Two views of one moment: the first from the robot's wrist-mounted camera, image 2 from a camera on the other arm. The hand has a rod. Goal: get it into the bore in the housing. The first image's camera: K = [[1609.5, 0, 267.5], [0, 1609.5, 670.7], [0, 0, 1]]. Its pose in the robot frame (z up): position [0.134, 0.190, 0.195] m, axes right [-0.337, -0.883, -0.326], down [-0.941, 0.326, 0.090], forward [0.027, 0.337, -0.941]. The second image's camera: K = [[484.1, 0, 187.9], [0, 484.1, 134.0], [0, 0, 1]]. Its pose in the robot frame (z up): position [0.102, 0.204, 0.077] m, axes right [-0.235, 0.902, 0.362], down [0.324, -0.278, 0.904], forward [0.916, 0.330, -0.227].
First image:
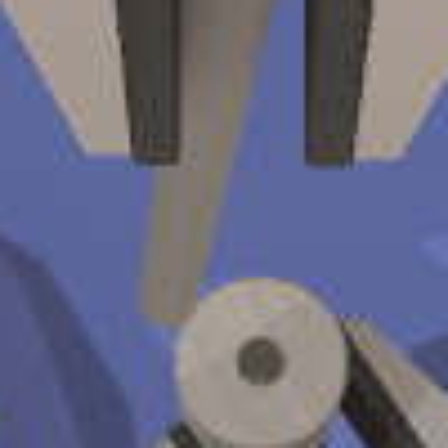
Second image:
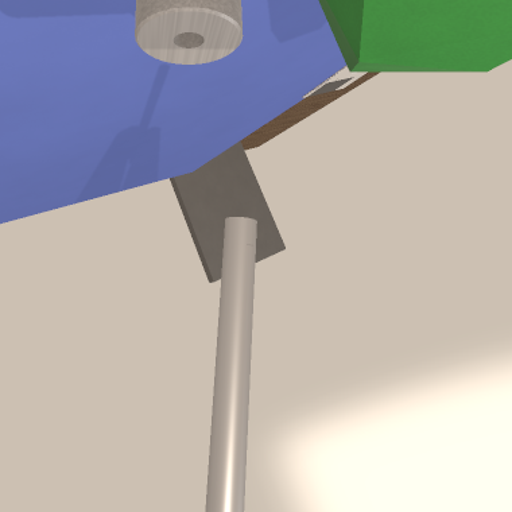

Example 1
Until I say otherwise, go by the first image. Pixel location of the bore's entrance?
(261, 361)
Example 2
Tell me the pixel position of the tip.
(167, 299)
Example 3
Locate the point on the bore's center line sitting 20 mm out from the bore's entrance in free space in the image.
(265, 307)
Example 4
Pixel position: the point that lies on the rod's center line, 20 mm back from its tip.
(185, 210)
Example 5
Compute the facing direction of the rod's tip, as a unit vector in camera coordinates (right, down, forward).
[-0.12, 0.07, 0.99]
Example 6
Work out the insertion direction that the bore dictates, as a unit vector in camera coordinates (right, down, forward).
[-0.02, 0.04, 1.00]
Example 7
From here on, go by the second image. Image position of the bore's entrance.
(188, 40)
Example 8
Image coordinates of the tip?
(241, 220)
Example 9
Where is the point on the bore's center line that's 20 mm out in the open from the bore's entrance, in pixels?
(189, 163)
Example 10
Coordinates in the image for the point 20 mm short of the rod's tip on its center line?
(232, 374)
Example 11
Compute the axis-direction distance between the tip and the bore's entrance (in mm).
28
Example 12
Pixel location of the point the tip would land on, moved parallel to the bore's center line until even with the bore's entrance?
(234, 50)
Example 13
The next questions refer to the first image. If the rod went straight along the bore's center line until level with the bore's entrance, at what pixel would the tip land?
(179, 376)
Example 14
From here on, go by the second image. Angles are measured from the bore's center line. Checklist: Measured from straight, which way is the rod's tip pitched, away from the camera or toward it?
The tip is pitched 2° away from the camera.
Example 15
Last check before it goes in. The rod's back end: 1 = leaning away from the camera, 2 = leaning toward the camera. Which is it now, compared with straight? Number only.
2
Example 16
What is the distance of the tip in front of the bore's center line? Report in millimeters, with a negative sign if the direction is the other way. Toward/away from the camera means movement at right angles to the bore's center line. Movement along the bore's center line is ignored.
-4
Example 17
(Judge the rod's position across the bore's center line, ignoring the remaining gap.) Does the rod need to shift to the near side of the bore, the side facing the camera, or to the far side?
near
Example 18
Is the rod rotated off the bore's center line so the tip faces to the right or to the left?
Right
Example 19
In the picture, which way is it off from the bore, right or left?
right
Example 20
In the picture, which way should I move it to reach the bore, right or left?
left
